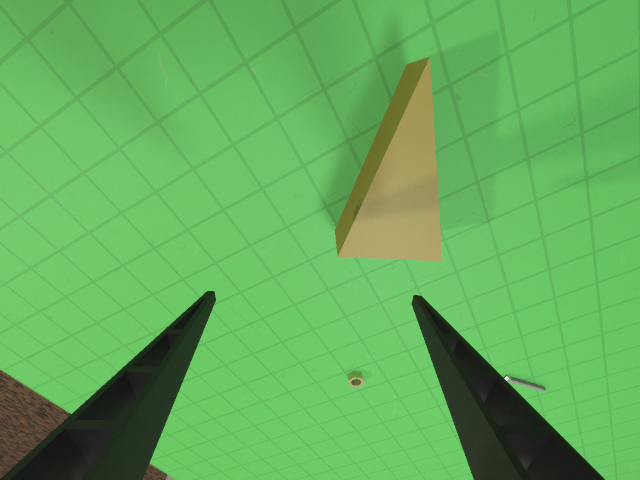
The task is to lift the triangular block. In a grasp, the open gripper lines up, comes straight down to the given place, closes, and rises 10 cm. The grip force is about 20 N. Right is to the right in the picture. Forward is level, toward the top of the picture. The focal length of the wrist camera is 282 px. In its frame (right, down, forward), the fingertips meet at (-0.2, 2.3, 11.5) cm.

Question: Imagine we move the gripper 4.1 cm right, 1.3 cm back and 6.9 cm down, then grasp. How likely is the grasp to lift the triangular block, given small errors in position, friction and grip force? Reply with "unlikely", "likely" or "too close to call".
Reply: too close to call

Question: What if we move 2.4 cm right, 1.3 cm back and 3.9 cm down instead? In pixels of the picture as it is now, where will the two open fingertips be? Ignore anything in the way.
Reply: (286, 268) and (431, 271)

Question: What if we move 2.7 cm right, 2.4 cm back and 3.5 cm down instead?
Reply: (292, 289) and (435, 292)

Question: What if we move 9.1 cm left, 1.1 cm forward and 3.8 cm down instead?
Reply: (55, 230) and (215, 233)

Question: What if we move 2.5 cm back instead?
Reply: (224, 339) and (404, 342)
